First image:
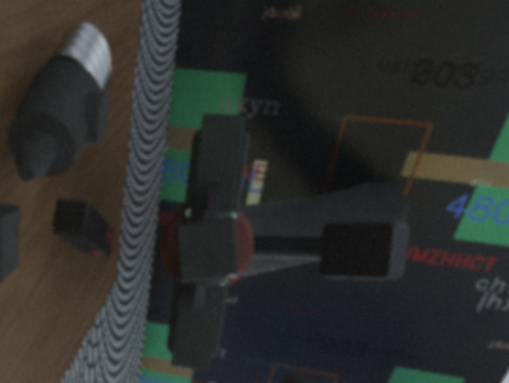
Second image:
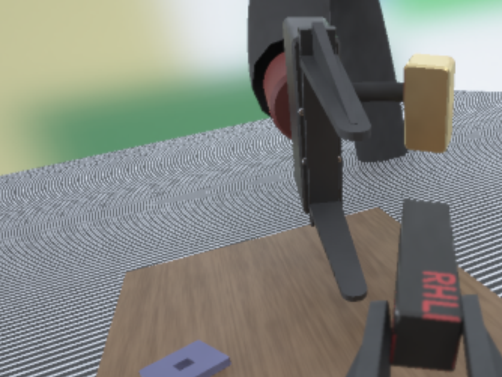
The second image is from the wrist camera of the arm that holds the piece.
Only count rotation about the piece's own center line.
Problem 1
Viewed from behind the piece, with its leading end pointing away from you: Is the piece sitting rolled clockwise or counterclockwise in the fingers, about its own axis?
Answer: Clockwise
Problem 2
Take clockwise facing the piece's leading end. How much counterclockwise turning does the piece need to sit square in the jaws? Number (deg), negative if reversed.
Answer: -12
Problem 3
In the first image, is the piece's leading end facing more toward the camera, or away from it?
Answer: Toward
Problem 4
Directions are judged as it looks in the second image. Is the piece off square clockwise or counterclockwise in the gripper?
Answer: Clockwise
